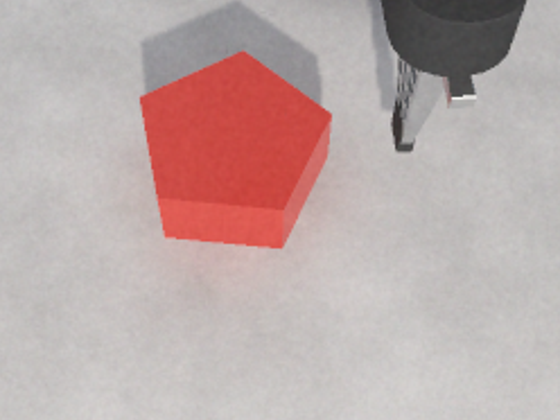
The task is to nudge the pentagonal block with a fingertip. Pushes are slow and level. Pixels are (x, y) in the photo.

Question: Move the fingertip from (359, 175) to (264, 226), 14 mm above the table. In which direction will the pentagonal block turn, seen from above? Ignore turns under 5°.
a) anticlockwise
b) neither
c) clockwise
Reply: c
